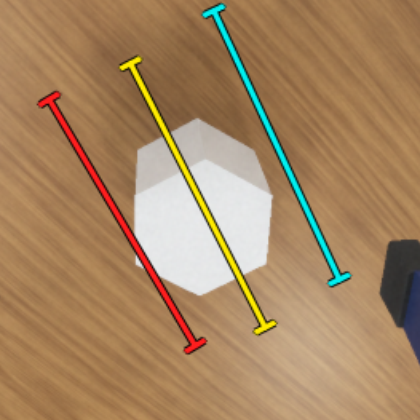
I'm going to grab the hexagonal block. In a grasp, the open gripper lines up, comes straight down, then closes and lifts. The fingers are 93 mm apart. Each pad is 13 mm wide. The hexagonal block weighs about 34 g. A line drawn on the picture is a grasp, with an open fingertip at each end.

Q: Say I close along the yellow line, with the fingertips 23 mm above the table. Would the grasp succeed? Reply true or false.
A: true
